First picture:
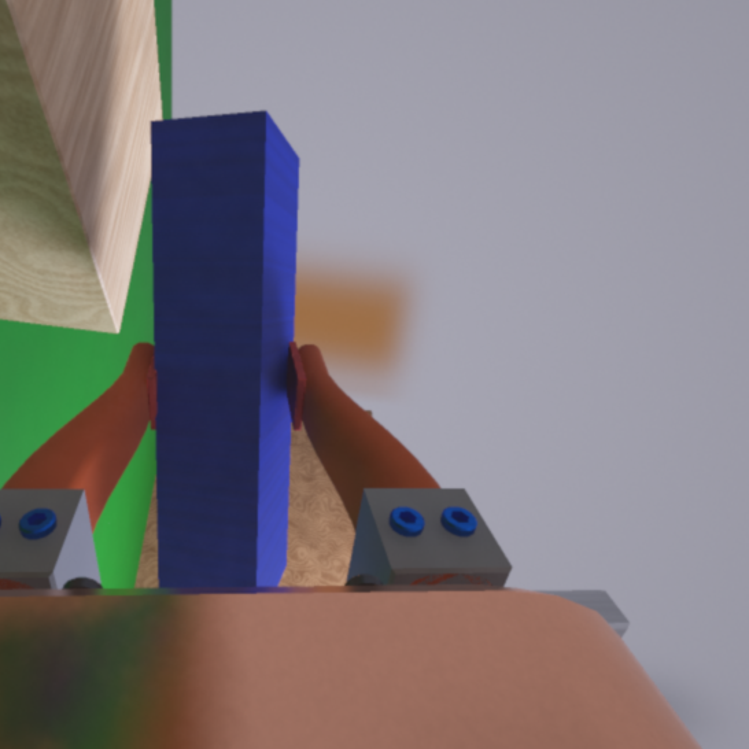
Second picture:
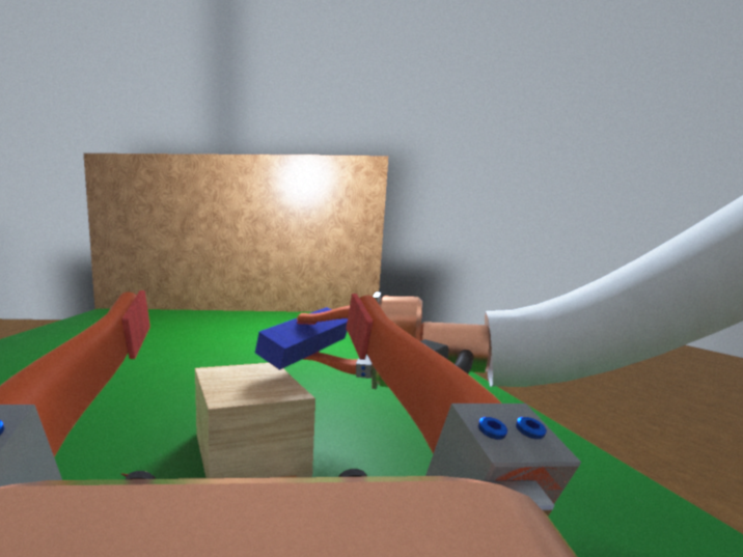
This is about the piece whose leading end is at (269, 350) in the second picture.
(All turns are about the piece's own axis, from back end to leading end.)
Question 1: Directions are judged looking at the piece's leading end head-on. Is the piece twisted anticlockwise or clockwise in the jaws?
Clockwise
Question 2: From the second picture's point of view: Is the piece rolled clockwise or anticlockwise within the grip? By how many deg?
Clockwise, 19.1°
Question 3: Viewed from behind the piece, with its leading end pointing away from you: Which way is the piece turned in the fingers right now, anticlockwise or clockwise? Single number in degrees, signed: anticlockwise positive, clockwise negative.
+19.1
